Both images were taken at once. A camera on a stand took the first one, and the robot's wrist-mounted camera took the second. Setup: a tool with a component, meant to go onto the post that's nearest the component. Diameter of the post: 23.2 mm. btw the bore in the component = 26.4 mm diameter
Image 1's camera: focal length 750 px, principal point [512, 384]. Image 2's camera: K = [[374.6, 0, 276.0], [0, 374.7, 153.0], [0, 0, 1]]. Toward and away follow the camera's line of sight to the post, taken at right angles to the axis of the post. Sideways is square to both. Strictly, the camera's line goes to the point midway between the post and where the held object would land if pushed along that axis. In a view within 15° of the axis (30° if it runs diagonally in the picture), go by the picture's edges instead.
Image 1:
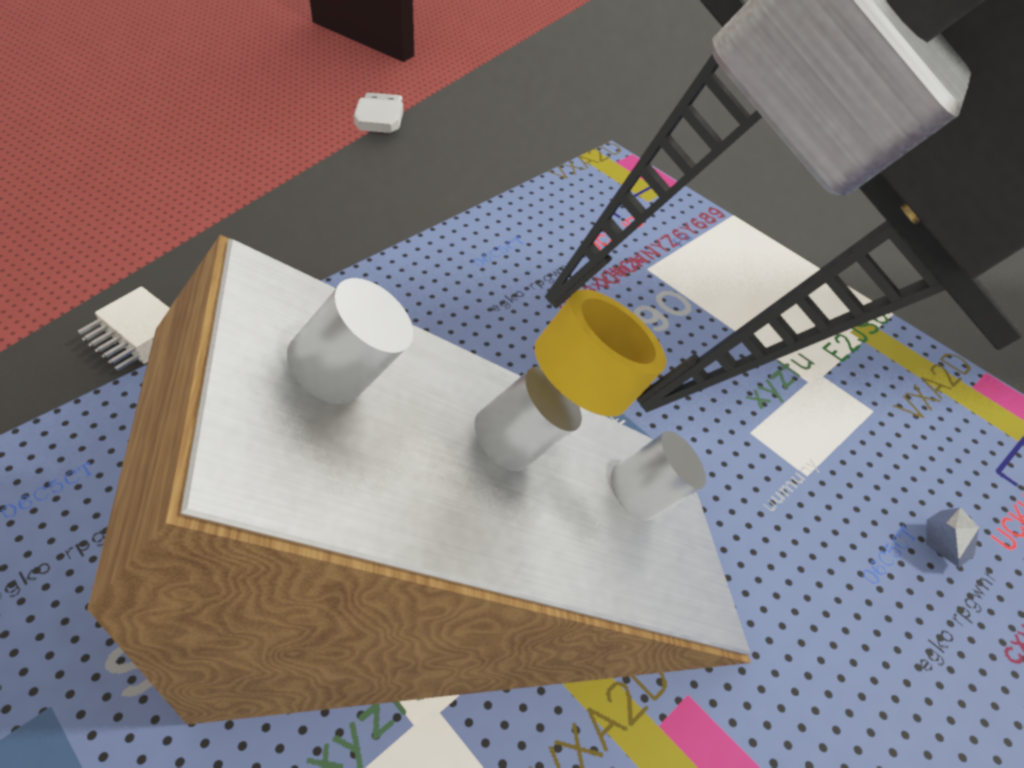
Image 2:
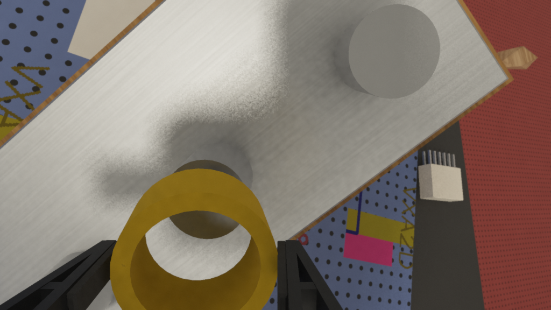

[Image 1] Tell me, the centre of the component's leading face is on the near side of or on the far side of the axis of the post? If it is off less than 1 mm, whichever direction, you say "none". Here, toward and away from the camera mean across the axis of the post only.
far side

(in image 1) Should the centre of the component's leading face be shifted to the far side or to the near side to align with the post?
near side

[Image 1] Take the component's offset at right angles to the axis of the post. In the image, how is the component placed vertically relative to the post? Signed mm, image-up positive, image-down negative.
+1 mm

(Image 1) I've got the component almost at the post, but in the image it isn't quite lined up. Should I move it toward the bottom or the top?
bottom
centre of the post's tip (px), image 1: [554, 398]
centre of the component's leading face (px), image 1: [581, 374]
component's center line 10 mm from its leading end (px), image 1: [601, 351]
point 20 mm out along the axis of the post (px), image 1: [601, 361]
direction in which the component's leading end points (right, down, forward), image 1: [-0.53, 0.67, 0.53]
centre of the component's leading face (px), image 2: [199, 233]
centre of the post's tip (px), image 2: [205, 200]
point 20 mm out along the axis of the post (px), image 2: [189, 230]
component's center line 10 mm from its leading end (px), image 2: [198, 251]
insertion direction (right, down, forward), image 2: [0.00, -0.22, 0.98]
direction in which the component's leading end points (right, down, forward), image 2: [-0.17, -0.22, 0.96]
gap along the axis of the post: 10 mm
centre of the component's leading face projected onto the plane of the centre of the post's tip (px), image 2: [206, 218]
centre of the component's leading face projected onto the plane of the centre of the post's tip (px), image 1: [559, 391]
